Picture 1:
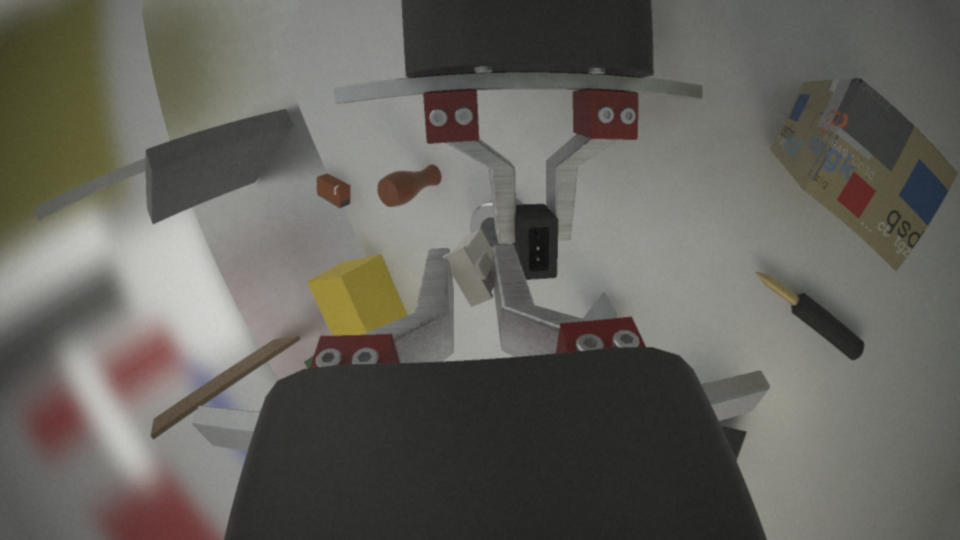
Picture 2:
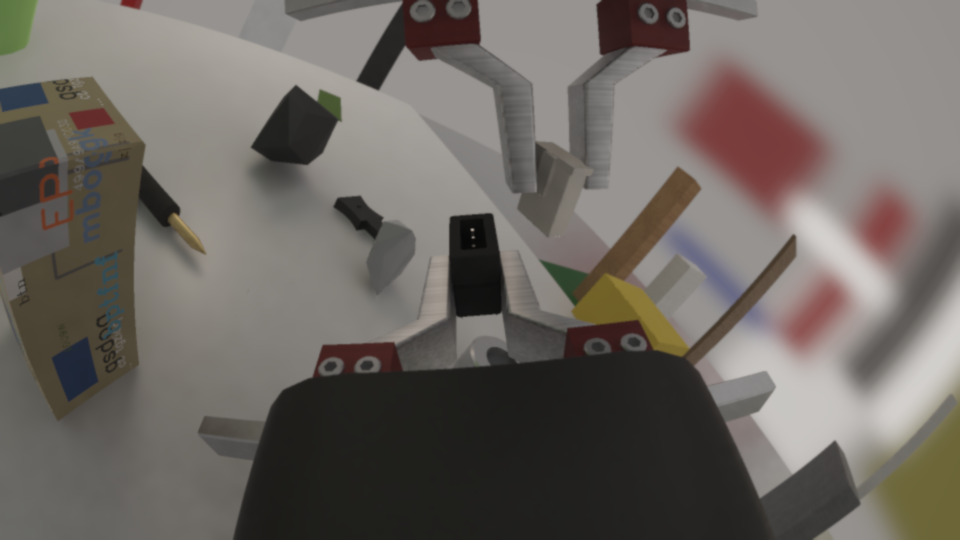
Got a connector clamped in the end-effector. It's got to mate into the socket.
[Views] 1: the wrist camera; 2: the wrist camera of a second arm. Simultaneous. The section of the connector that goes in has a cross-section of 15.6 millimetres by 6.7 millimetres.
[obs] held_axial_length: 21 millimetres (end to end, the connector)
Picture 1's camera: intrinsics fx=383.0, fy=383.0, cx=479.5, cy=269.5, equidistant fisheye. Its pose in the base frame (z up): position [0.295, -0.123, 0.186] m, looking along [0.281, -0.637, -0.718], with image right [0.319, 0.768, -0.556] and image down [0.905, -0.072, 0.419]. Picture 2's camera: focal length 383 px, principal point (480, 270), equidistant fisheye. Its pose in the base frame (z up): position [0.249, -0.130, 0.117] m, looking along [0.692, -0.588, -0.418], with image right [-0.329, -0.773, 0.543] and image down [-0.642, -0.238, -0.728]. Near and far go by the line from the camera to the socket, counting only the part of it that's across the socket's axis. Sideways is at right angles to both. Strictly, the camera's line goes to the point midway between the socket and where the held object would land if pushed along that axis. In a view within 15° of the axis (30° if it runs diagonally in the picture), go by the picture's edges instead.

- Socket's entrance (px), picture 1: (539, 249)
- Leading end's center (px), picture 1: (483, 252)
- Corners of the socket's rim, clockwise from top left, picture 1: (528, 227), (549, 226), (548, 270), (528, 271)
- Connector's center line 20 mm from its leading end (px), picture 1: (468, 276)
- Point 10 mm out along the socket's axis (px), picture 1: (544, 259)
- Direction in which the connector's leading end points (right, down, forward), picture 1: [0.23, -0.38, 0.90]
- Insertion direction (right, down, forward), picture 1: [-0.04, -0.38, 0.93]
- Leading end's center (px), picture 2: (539, 222)
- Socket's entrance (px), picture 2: (472, 233)
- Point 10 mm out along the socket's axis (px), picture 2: (470, 202)
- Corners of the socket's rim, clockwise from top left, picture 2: (459, 219), (483, 218), (487, 248), (460, 250)
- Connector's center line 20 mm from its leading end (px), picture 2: (561, 158)
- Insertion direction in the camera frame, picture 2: [0.05, 0.78, 0.62]
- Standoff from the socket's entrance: 2.7 mm
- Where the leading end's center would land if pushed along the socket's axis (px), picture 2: (539, 230)
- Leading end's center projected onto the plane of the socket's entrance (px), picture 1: (483, 250)

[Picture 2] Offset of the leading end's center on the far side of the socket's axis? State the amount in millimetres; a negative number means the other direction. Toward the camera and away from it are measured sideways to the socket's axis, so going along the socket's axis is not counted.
1.0

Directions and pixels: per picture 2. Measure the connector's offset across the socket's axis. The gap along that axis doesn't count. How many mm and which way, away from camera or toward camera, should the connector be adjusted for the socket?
1.0 mm toward the camera.

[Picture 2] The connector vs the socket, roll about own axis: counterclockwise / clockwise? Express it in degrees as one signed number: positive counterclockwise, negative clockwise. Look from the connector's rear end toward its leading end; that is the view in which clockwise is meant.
26

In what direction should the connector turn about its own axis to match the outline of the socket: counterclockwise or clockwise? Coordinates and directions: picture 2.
Clockwise

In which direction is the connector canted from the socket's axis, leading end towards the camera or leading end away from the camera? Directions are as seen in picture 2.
Towards

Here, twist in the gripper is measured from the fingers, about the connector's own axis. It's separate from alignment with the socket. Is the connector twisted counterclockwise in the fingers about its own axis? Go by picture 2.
Yes
